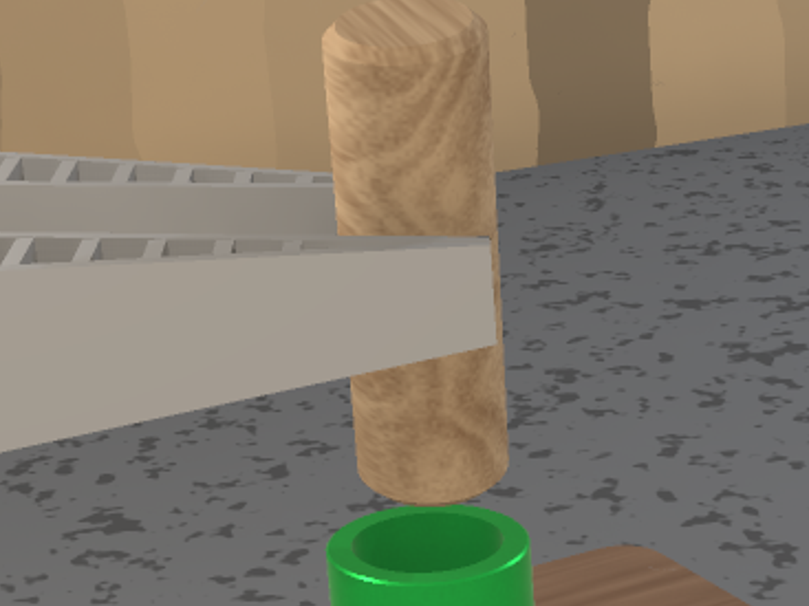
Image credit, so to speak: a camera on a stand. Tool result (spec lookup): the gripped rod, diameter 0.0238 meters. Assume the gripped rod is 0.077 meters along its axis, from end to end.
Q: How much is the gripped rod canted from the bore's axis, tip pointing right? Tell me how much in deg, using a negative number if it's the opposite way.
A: 0
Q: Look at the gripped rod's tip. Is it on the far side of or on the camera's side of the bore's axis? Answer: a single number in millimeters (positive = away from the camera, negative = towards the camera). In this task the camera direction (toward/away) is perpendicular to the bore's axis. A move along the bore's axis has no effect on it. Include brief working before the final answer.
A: Tip at [433, 473], bore at [426, 541]
Gap along the axis ≈ 11.2 mm
Pushed straight in, it lands at [438, 538]
Its miss has a component of 2.9 px away from the camera
Scale that way ≈ 2.47 px/mm
Offset = 2.9 / 2.47 = 1.2 mm
Answer: +1.2
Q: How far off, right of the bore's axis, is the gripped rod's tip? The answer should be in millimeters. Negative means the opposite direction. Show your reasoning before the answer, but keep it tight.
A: Tip at [433, 473], bore at [426, 541]
Gap along the axis ≈ 11.2 mm
Pushed straight in, it lands at [438, 538]
Its miss has a component of 11.5 px right
Scale that way ≈ 6.31 px/mm
Offset = 11.5 / 6.31 = 1.8 mm
Answer: +1.8
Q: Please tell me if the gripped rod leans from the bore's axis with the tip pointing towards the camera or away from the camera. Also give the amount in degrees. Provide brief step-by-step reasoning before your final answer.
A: If it were straight, the gripped rod would be seen about 68° from end-on
It's seen about 58° from end-on
Its back end leans 68 - 58 = 10° towards the camera, so its tip points away from the camera
Answer: Away, 10 deg
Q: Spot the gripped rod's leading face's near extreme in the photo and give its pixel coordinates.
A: [436, 507]
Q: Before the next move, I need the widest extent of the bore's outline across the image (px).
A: 152 px
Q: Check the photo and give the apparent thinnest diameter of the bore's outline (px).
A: 59 px
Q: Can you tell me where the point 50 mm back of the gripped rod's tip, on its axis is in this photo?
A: [414, 189]
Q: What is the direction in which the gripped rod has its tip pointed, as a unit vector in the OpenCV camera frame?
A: [0.13, 0.88, 0.46]
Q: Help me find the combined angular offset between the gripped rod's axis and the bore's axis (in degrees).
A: 11 deg
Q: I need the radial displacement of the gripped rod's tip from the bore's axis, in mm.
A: 2.2 mm
